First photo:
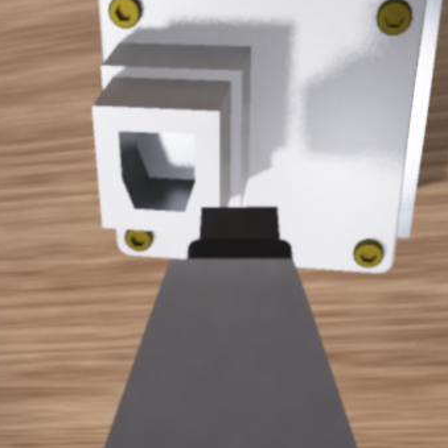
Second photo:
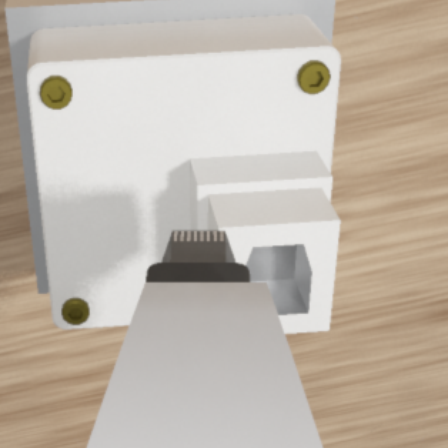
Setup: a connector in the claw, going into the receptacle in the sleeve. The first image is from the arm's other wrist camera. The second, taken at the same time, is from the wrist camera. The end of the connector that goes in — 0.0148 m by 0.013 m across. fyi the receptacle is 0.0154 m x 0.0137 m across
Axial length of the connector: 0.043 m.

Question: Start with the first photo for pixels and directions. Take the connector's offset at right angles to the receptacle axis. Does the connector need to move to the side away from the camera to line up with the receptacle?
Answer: No
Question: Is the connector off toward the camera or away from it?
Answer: away
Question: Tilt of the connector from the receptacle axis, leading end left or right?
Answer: left
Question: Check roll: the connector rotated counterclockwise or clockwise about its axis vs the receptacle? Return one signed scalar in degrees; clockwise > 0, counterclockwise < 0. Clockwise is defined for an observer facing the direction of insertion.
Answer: 0
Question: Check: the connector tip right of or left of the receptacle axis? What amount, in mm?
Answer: 17.8 mm right
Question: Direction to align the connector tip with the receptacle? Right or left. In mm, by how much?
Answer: 17.8 mm left
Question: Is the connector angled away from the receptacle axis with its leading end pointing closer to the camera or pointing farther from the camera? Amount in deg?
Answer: 3° farther
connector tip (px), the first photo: x=238, y=243
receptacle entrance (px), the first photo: x=157, y=172
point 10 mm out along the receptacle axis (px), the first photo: x=145, y=198
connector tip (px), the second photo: x=198, y=267
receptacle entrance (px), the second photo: x=276, y=281
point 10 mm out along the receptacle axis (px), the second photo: x=286, y=309
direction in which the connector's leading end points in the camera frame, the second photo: [0.07, -0.58, 0.81]
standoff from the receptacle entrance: 8.1 mm
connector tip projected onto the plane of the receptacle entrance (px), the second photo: x=193, y=245
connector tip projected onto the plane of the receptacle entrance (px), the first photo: x=244, y=221
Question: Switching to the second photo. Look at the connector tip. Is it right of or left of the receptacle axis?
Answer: left
